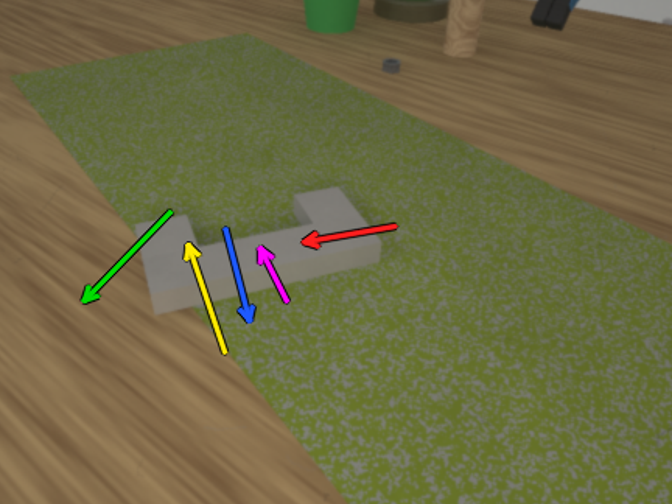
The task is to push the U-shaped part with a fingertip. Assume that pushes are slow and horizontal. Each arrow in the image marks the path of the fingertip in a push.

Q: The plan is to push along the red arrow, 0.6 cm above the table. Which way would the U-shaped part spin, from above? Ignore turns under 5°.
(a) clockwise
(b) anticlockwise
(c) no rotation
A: c
